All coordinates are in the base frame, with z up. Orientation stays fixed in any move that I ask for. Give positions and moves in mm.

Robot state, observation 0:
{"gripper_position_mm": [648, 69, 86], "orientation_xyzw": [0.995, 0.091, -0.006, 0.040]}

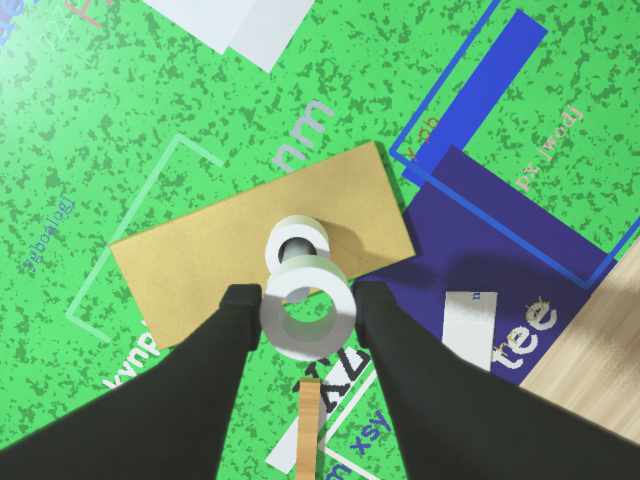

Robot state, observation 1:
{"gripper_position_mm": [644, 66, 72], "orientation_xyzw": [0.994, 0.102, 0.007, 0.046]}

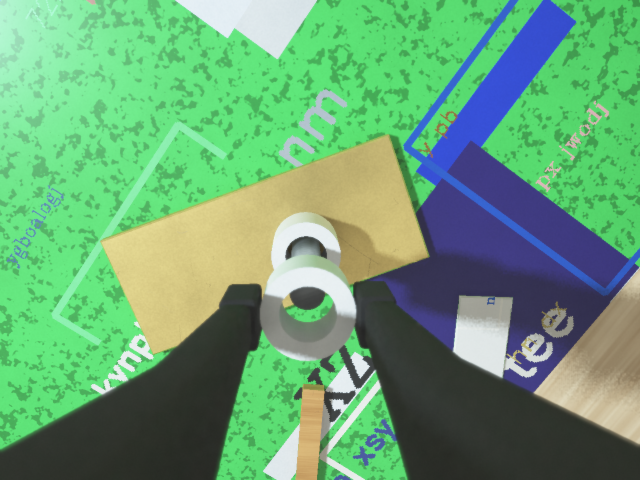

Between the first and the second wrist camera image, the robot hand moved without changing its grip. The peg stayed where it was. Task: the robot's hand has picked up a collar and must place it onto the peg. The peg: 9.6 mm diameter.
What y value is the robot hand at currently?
66

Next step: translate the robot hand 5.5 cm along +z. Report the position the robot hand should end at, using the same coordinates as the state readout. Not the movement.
[644, 66, 127]

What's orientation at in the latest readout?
[0.994, 0.102, 0.007, 0.046]
